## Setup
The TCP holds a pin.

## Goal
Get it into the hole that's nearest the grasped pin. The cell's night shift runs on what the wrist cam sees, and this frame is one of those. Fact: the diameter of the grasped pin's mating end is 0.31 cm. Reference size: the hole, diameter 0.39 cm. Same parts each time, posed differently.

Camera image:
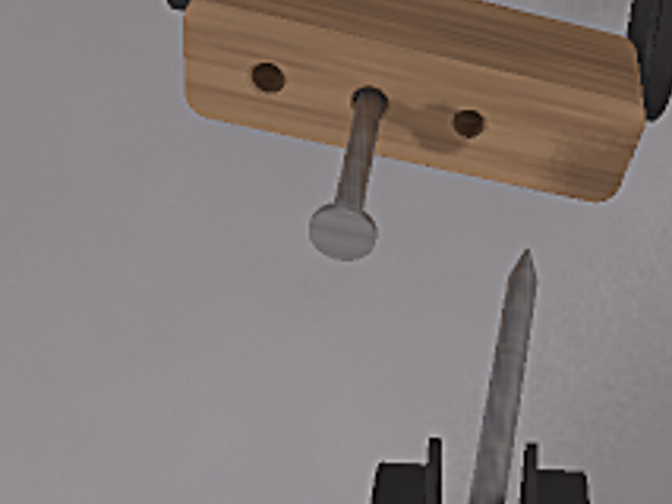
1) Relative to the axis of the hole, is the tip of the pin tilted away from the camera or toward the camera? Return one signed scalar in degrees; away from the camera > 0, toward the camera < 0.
-2.6
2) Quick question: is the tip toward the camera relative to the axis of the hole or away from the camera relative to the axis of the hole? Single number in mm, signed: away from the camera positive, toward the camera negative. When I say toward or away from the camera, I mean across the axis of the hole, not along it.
+0.1
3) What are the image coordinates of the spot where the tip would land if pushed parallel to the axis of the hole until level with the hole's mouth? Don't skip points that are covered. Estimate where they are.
(528, 129)
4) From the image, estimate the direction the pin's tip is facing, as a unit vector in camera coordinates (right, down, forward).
[0.12, -0.78, 0.62]
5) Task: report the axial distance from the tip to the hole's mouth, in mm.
22.4 mm

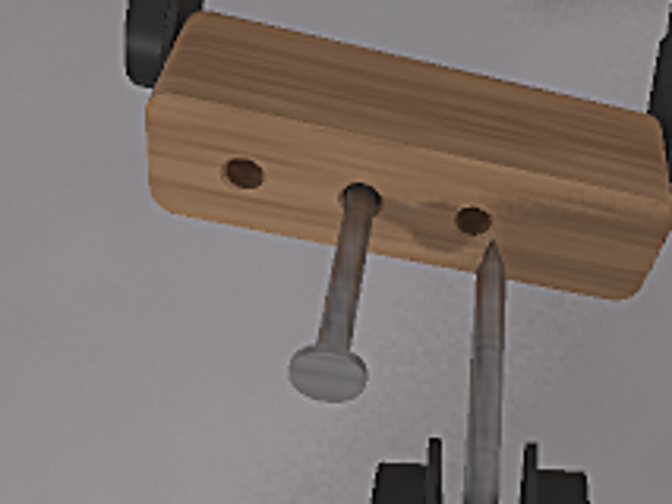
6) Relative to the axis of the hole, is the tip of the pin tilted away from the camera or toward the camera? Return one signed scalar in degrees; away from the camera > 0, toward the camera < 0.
-2.5
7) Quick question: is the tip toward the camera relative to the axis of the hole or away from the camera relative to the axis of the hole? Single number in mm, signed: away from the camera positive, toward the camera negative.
0.0
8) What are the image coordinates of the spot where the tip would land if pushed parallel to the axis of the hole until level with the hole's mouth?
(493, 225)
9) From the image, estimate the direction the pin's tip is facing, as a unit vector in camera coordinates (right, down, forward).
[0.02, -0.80, 0.60]
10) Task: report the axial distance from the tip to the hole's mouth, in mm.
2.6 mm

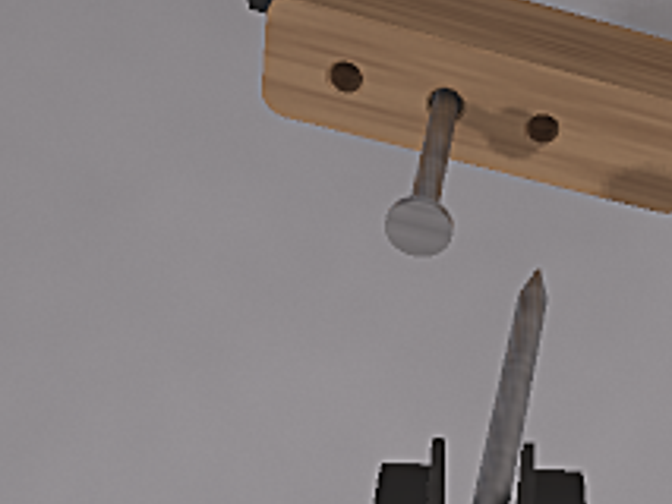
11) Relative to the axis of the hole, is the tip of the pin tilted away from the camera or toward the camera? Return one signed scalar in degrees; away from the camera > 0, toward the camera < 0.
+0.3
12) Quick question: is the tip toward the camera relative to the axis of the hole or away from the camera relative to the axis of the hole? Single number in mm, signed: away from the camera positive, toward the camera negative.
+4.0
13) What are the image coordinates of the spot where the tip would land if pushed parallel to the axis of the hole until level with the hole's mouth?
(545, 159)
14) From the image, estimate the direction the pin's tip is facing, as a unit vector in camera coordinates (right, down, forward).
[0.15, -0.72, 0.68]
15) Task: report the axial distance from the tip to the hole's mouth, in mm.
21.6 mm

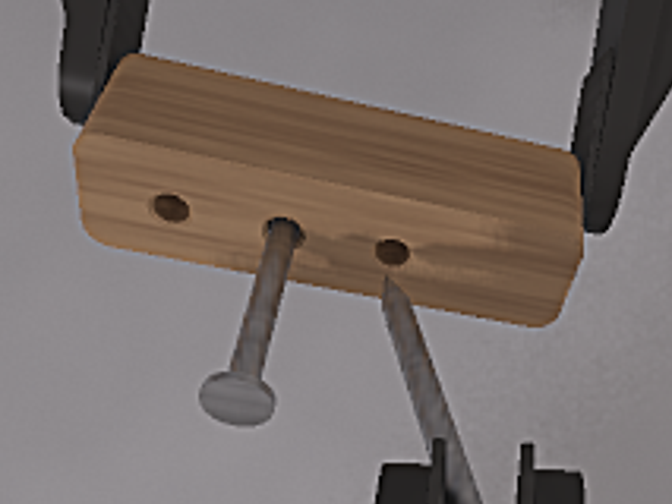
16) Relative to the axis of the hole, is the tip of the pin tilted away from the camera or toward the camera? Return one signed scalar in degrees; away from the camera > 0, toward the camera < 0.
+7.2
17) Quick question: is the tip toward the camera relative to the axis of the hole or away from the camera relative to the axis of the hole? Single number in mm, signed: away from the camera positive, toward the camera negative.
-1.3
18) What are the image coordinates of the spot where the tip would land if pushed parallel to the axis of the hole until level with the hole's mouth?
(391, 246)
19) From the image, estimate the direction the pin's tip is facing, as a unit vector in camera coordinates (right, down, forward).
[-0.29, -0.69, 0.67]
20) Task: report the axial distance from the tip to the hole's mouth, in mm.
5.1 mm

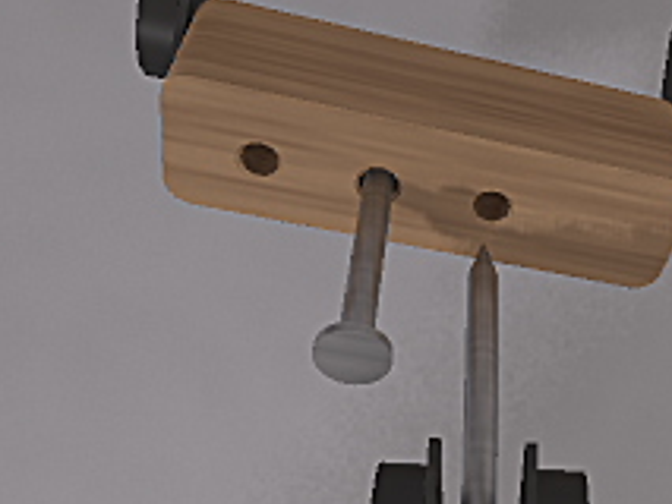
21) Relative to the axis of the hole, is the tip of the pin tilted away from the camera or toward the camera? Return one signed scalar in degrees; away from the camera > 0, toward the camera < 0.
-3.3
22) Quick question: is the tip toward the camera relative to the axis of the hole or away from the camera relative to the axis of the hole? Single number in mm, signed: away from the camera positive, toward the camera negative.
+2.7
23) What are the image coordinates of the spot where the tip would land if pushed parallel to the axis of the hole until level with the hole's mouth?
(483, 229)
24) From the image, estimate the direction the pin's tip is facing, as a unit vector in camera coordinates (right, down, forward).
[0.00, -0.79, 0.62]
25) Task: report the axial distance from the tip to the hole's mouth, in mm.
2.7 mm

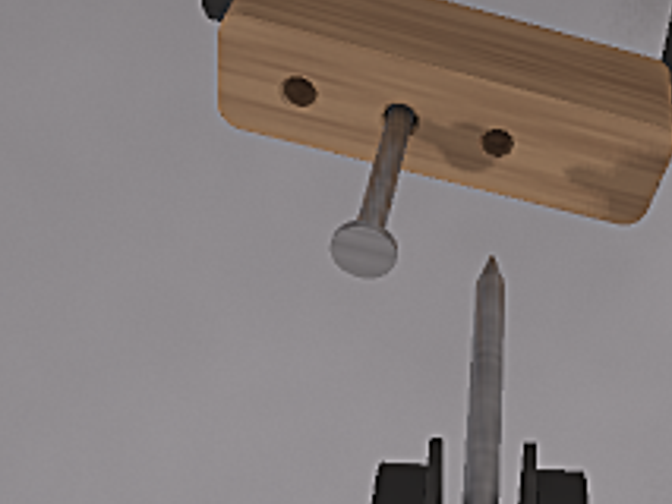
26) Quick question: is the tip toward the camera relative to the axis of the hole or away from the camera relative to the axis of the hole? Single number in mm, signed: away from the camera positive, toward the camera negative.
+0.1
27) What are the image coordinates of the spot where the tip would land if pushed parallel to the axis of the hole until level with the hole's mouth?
(506, 147)
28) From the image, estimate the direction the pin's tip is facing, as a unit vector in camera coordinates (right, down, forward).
[0.02, -0.76, 0.66]
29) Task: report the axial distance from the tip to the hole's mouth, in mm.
20.4 mm
